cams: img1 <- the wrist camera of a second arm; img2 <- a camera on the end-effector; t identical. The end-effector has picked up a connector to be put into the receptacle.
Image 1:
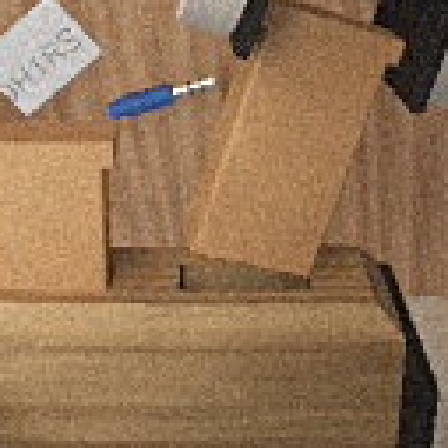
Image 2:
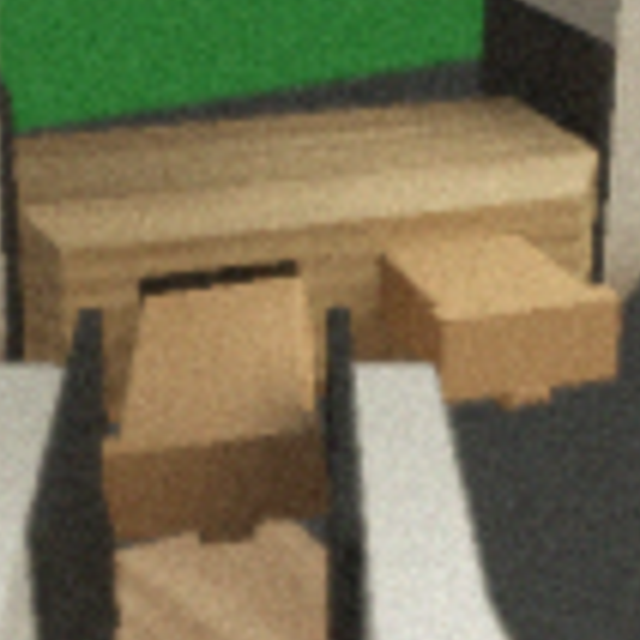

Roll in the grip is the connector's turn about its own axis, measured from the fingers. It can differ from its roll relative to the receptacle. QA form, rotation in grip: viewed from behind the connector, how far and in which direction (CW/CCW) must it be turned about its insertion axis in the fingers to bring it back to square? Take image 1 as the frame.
9° CW

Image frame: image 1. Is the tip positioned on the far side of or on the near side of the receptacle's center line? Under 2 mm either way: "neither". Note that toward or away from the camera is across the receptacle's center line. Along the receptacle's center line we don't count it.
neither

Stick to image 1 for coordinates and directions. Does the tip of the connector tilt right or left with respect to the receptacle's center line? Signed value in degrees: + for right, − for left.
-18

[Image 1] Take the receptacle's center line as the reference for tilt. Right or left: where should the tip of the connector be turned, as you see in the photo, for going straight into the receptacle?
right

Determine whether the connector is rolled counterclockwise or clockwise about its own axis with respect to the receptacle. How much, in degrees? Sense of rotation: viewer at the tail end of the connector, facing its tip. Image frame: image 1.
9 degrees counterclockwise

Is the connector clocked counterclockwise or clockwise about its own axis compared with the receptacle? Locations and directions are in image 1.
counterclockwise

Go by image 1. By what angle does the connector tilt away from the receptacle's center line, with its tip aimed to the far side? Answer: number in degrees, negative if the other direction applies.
-3
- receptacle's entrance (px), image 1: (244, 277)
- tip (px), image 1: (245, 255)
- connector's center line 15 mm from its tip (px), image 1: (304, 87)
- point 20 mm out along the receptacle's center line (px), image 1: (248, 42)
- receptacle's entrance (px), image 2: (219, 306)
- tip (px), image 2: (227, 319)
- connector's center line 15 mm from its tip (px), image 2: (219, 432)
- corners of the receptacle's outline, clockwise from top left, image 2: (136, 276), (299, 258), (299, 334), (139, 353)
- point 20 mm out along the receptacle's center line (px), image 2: (317, 437)
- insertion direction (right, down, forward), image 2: [-0.33, -0.25, 0.91]
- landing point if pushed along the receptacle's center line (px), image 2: (219, 308)
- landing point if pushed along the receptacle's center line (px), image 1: (244, 276)

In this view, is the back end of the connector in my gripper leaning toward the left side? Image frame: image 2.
Yes

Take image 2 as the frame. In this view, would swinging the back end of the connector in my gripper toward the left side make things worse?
Yes
